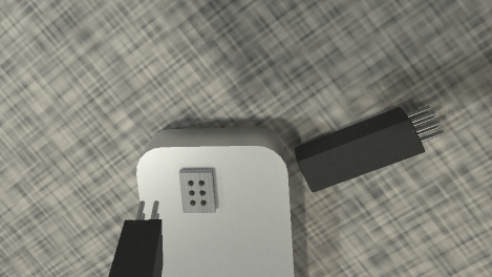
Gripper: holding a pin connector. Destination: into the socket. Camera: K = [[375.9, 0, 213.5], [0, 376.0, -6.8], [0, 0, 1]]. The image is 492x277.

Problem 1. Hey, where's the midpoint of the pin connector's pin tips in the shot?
(149, 215)
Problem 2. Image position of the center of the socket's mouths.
(197, 193)
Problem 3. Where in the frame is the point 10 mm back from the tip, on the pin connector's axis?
(139, 264)
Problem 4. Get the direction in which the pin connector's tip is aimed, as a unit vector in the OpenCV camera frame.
[-0.01, -0.18, 0.98]
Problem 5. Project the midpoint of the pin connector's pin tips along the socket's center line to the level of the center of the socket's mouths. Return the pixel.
(172, 154)
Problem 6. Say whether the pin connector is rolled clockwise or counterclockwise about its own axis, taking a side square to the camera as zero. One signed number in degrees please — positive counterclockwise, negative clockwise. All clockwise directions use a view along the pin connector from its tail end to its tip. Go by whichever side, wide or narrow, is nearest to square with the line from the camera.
12.1
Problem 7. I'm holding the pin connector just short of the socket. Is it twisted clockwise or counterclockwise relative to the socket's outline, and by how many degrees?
Clockwise, 4.9 degrees.
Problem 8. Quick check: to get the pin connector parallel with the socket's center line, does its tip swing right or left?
Right
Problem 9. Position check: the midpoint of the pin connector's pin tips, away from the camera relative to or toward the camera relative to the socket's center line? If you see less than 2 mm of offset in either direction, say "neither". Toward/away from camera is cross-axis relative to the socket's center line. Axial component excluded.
Toward
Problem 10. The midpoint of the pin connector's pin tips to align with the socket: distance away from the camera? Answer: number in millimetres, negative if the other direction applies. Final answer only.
7.6
